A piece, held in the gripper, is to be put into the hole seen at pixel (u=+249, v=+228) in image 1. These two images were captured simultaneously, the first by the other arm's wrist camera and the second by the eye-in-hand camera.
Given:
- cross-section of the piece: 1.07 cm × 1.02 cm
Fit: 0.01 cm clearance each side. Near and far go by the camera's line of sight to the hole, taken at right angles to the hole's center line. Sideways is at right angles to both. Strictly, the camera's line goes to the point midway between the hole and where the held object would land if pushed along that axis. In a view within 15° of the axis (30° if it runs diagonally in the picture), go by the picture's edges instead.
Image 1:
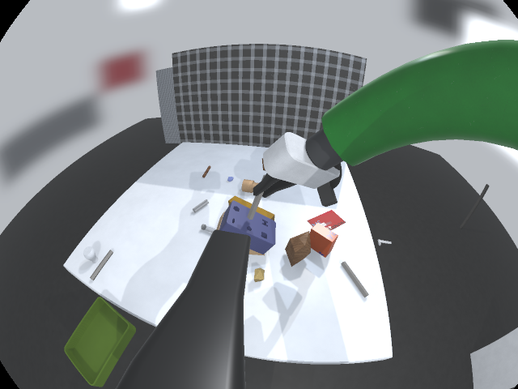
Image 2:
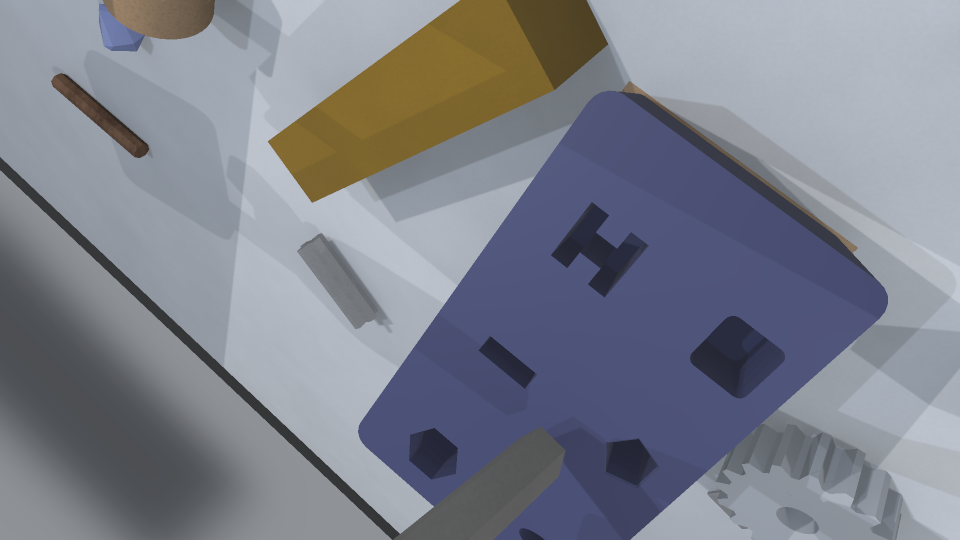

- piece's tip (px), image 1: x=249, y=218
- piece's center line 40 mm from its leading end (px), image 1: x=257, y=199
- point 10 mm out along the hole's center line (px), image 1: x=252, y=225
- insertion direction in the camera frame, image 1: [-0.54, 0.64, 0.54]
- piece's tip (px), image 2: x=542, y=451
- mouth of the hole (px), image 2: x=628, y=462
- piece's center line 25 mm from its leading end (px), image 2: x=464, y=520
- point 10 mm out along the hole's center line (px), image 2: x=622, y=489
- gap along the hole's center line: 9 mm
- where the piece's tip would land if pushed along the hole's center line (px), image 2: x=553, y=429
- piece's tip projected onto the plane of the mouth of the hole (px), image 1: x=247, y=220

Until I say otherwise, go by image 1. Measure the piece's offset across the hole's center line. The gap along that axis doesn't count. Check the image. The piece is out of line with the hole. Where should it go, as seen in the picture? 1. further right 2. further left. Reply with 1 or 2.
1

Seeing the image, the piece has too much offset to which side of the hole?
The left

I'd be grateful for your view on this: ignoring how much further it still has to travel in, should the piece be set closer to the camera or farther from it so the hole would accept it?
closer

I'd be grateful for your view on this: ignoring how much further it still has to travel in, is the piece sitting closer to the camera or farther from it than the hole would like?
farther

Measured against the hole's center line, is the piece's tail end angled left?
yes

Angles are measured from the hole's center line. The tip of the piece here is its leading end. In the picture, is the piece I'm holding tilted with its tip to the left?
No

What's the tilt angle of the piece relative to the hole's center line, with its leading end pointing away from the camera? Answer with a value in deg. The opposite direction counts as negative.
-8.2

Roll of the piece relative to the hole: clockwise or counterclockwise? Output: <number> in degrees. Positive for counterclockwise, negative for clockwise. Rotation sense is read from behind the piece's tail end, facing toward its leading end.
+23.1

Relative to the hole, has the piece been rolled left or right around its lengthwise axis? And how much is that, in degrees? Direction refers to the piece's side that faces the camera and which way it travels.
right, 23.1°

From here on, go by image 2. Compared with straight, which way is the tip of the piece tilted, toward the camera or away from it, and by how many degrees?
Toward the camera, 6.3°
